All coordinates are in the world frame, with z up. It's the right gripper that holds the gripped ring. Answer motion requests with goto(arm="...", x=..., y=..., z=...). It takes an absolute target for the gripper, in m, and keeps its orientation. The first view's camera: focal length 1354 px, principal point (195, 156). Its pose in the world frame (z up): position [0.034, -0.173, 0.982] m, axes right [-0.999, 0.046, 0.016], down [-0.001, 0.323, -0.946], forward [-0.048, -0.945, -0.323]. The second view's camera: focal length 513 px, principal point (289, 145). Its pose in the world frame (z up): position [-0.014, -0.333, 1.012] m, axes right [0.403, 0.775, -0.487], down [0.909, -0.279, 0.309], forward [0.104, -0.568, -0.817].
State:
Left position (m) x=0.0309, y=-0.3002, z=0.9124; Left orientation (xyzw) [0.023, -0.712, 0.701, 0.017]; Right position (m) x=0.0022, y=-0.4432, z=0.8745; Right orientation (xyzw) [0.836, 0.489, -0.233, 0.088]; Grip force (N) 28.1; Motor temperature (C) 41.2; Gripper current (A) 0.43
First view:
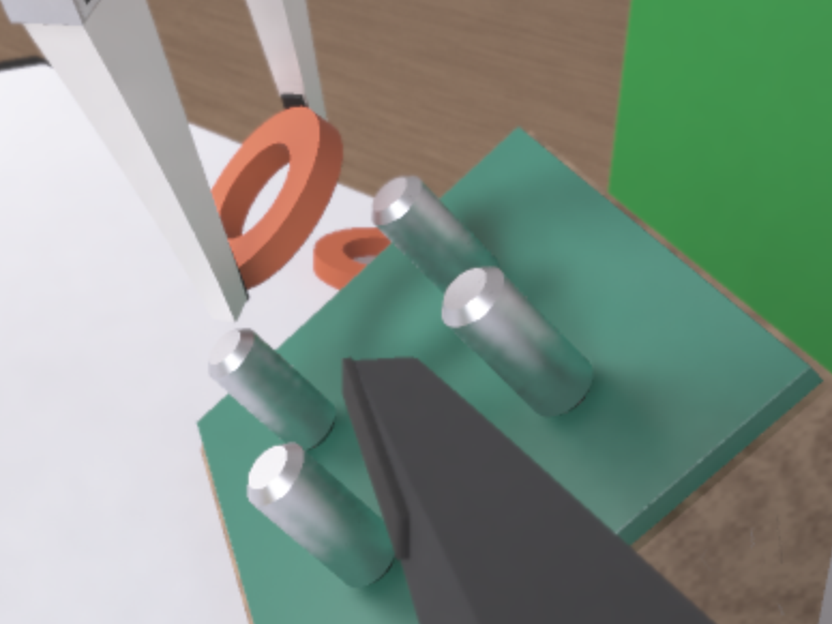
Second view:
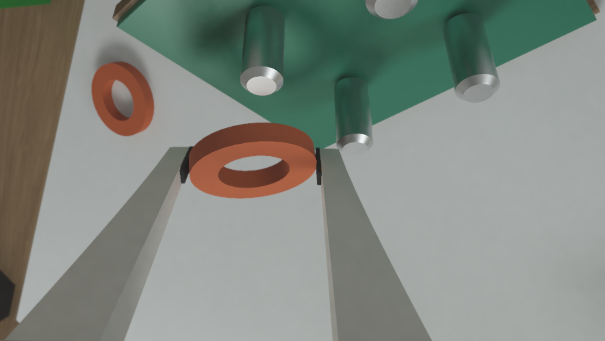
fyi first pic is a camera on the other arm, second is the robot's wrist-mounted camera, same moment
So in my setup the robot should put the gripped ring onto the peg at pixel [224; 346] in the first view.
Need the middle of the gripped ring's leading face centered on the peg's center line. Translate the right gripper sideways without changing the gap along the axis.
goto(arm="right", x=0.0174, y=-0.4170, z=0.8572)
